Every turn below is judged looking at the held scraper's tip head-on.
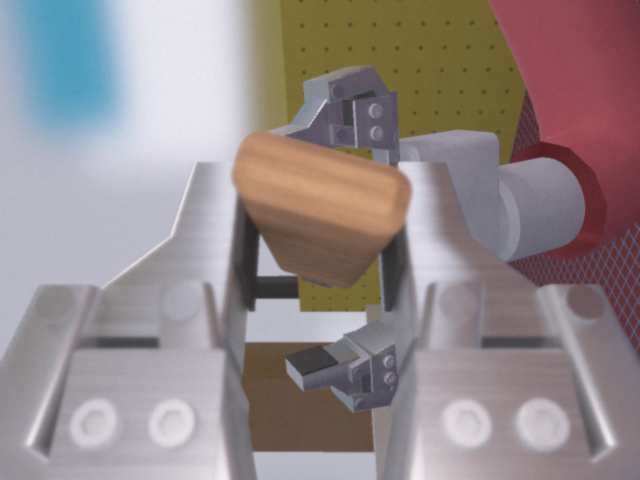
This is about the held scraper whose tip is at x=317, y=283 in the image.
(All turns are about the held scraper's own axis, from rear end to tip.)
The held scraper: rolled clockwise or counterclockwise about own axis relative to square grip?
Counterclockwise
